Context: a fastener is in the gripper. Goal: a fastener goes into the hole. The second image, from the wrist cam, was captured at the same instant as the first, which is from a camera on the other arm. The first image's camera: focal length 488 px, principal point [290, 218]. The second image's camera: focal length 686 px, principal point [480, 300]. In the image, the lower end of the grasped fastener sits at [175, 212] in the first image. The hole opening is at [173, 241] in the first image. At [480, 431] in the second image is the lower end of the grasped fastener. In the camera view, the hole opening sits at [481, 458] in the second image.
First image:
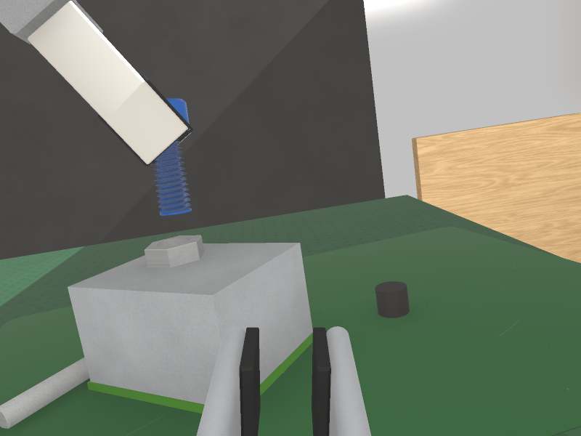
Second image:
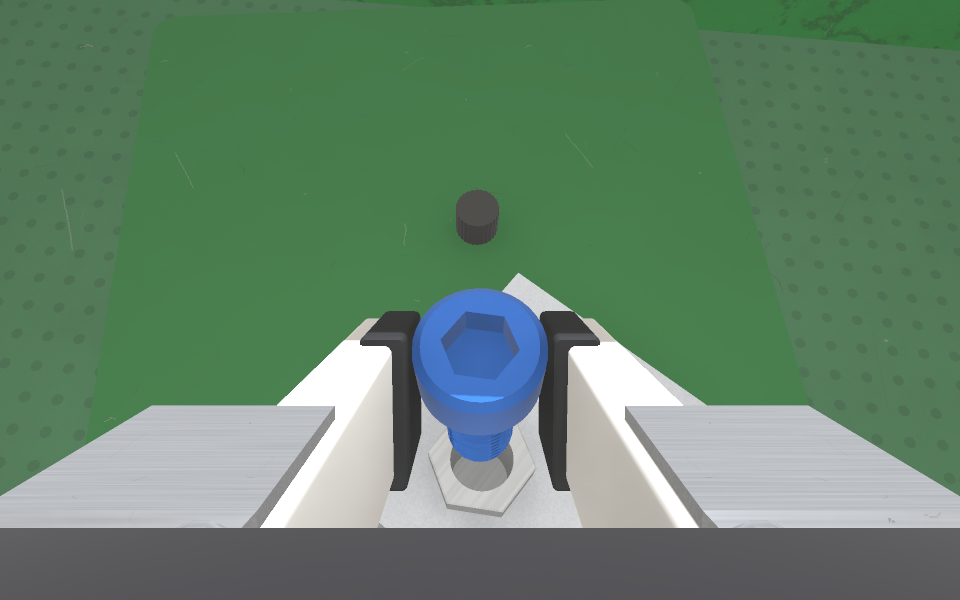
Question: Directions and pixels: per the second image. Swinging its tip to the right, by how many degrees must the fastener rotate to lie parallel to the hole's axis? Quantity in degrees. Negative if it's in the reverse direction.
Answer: -2

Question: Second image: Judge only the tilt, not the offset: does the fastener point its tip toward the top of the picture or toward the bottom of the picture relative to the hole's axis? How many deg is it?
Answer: Down, 2°

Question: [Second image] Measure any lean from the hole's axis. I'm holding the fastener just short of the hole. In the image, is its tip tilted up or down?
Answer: Down

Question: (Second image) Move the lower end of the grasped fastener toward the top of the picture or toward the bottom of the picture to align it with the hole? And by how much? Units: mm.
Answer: Down, 3.7 mm

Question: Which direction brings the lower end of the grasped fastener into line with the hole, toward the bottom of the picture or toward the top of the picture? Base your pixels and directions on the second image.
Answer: Down
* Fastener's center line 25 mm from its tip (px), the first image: [168, 161]
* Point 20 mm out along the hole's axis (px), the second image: [484, 440]
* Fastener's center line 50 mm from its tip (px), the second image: [480, 352]
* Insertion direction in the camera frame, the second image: [-0.03, 0.43, 0.90]
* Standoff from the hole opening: 13.9 mm
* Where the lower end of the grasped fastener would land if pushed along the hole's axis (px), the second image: [478, 444]
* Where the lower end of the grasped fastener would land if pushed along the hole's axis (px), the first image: [181, 240]

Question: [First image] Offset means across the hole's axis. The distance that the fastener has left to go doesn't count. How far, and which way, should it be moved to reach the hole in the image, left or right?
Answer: 3.8 mm left

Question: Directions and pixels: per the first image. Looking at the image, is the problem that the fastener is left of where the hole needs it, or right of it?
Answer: It's right of it.
